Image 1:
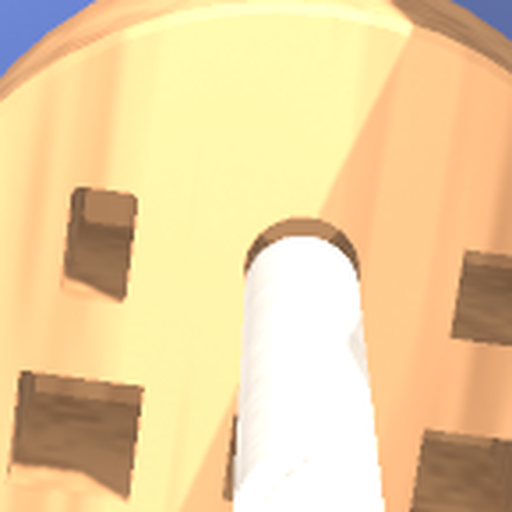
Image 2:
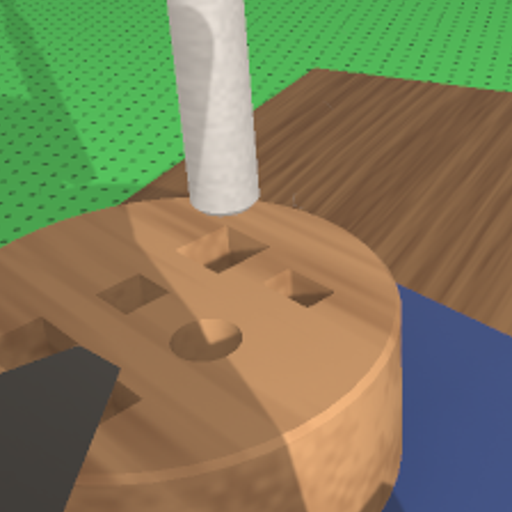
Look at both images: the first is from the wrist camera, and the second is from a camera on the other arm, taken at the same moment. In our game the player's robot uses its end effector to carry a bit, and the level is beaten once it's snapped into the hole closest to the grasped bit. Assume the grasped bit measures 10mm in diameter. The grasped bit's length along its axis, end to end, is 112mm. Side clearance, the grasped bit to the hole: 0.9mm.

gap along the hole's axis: 26.5 mm

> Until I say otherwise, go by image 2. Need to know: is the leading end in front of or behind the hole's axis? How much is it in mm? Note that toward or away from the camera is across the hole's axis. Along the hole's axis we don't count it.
in front, 4.7 mm

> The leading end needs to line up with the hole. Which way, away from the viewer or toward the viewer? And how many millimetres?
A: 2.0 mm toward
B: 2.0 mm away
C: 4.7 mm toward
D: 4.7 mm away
D
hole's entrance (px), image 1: (301,273)
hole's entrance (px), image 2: (206,339)
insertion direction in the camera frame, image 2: [0.06, 0.89, 0.45]
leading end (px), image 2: (225,203)
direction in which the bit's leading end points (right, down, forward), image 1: [0.01, -0.22, 0.98]
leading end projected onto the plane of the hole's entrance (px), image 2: (240,352)
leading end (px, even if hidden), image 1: (301,287)
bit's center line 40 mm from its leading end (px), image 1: (306,464)
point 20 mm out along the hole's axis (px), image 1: (304,338)
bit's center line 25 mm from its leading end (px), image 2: (208,36)
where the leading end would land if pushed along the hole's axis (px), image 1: (297,206)
